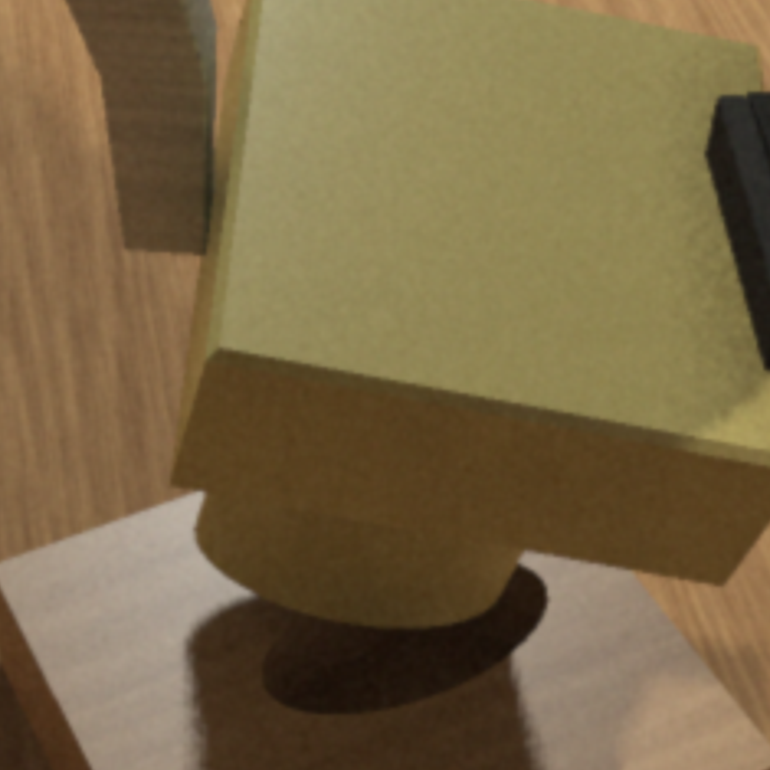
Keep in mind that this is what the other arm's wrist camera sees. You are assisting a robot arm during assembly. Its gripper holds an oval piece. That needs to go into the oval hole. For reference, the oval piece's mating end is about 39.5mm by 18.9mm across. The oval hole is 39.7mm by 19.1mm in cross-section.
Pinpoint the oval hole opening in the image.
x=407, y=632
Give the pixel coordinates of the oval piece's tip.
x=346, y=560
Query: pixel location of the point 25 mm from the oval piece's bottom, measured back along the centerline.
x=394, y=451
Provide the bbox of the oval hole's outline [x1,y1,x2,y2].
[261, 556, 547, 714]
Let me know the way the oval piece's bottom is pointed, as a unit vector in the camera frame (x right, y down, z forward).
[-0.17, 0.63, 0.76]
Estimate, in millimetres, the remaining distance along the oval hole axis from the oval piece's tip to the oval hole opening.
5 mm
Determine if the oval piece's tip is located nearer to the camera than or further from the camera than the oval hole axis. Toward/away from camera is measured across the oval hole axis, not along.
Further
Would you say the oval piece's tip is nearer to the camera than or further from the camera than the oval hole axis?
Further
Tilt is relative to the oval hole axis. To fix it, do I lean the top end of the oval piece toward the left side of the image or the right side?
Left side
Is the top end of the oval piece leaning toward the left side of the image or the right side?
Right side
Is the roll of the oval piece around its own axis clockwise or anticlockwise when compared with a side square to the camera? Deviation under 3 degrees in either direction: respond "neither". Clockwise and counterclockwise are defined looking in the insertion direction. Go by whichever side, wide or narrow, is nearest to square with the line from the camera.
Anticlockwise
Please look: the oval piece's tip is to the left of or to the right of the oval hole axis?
Left
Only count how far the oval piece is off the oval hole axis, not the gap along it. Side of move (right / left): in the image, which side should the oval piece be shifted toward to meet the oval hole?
Right
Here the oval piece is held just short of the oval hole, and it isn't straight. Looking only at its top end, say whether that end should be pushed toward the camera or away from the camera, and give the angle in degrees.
Away from the camera, 7°
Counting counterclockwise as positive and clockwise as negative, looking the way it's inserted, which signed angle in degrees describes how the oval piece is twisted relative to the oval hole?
-31°
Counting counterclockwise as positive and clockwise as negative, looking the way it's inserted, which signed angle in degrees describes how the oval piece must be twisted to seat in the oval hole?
31°
